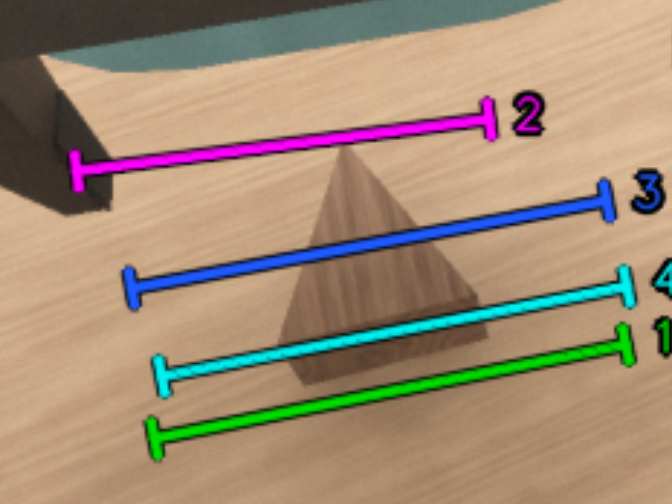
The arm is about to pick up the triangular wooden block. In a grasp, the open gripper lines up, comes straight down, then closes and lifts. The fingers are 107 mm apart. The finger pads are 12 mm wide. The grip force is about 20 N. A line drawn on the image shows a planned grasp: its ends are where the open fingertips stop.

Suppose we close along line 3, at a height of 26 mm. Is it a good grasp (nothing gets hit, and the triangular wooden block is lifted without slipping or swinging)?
No
